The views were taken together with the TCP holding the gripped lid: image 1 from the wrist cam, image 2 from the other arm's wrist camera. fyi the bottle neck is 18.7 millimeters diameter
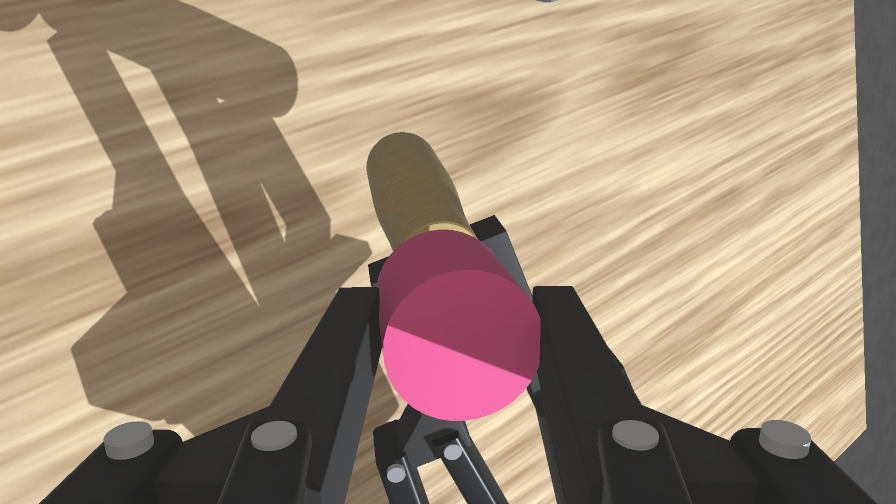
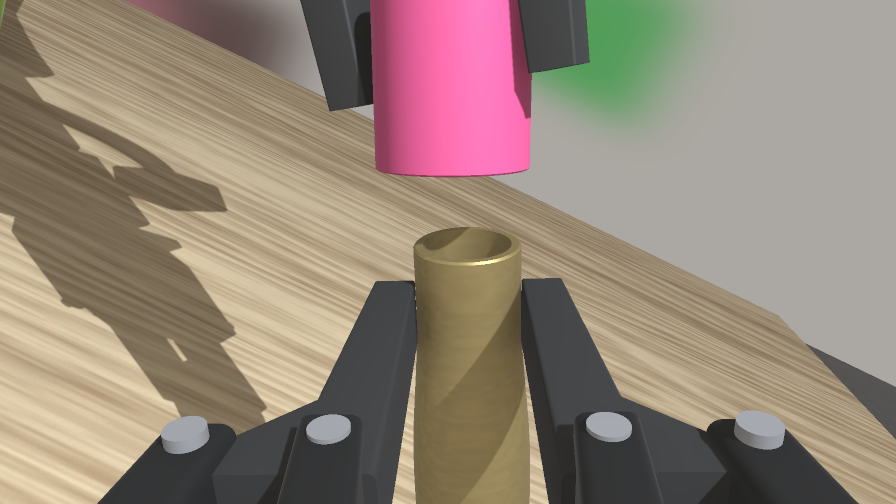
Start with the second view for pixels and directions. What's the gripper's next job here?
Tilt the gripped lid's rear end 7° to the near side, pivoting on its leading end. Shift the gripped lid 2.1 mm right. Then guide it straight on.
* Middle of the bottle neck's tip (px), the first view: [441, 262]
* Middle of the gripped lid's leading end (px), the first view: [441, 292]
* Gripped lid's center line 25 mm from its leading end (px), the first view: [462, 343]
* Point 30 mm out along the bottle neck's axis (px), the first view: [468, 331]
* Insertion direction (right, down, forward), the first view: [-0.17, -0.38, 0.91]
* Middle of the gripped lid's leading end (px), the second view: [452, 168]
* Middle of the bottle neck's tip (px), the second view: [467, 243]
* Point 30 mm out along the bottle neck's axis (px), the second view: [463, 62]
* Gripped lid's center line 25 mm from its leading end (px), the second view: [451, 7]
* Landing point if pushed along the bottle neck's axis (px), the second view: [454, 243]
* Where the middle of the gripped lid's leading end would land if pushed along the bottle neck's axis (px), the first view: [431, 265]

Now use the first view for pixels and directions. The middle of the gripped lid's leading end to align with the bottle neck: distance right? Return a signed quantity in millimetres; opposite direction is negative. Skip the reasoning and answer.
2.1

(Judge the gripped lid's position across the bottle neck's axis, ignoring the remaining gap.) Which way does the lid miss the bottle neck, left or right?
left
